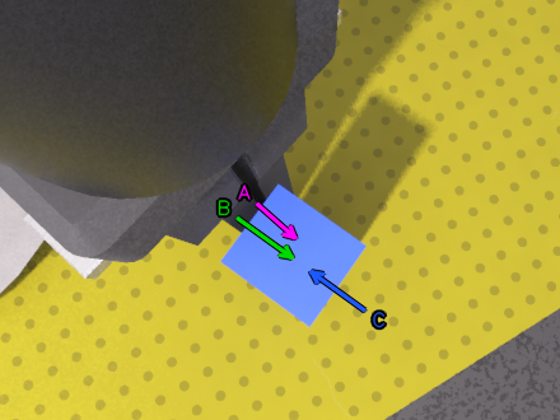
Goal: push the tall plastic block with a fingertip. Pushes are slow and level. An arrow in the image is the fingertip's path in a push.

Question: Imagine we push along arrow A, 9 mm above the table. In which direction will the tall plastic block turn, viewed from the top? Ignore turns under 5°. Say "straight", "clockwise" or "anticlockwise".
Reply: clockwise
